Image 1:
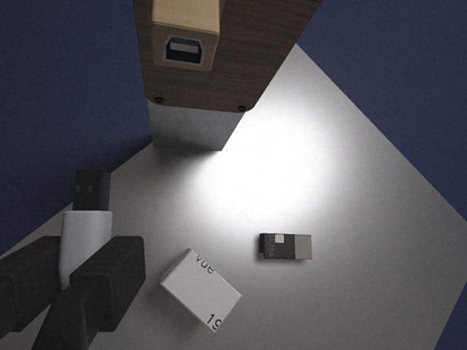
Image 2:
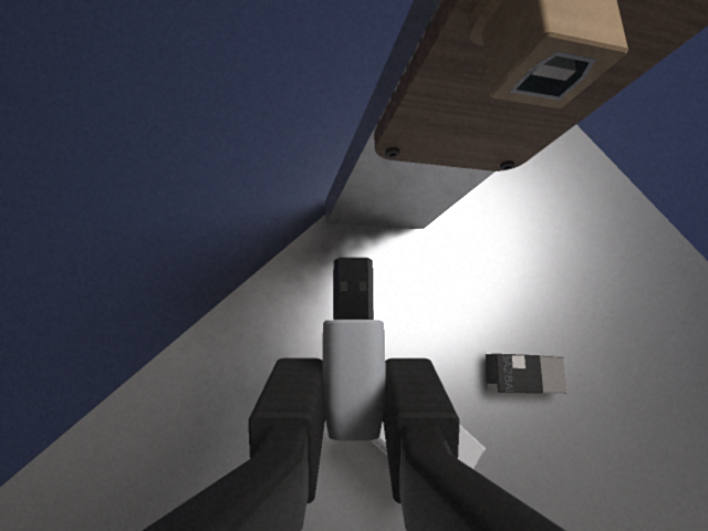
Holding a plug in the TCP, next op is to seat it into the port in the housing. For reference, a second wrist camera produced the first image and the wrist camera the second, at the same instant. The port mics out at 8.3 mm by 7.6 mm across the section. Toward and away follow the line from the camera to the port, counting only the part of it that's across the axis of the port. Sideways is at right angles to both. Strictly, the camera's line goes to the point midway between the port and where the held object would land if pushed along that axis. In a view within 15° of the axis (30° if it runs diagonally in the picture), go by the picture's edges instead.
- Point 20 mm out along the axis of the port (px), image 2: (575, 196)
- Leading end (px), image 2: (353, 260)
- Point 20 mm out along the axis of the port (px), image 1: (182, 129)
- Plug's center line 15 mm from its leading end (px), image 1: (88, 221)
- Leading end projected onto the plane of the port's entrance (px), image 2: (350, 160)
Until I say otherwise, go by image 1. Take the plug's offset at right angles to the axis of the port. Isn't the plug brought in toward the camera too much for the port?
No
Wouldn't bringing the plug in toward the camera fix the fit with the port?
Yes
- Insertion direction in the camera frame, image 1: [-0.02, -0.97, 0.25]
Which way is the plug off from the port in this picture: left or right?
left
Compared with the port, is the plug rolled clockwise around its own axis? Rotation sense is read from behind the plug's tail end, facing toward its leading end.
No
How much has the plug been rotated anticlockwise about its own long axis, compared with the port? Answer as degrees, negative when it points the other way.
14
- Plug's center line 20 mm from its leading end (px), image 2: (353, 362)
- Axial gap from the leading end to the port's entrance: 22.2 mm
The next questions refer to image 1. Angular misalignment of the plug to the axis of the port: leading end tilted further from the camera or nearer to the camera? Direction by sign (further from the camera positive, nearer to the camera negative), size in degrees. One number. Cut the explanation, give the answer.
-5
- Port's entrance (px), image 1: (184, 50)
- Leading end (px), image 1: (92, 171)
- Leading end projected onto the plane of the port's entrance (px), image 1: (99, 105)
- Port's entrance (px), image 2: (554, 77)
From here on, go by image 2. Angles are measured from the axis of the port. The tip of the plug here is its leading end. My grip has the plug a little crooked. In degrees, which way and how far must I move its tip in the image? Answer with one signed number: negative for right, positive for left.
2°
